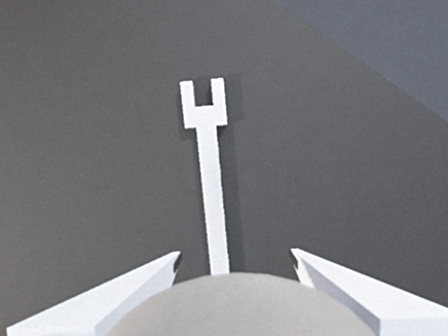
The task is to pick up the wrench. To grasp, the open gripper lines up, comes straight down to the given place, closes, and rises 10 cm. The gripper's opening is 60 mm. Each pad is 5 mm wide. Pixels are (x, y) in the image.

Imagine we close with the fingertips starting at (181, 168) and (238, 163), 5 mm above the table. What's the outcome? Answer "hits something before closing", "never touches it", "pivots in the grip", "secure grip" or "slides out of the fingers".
secure grip
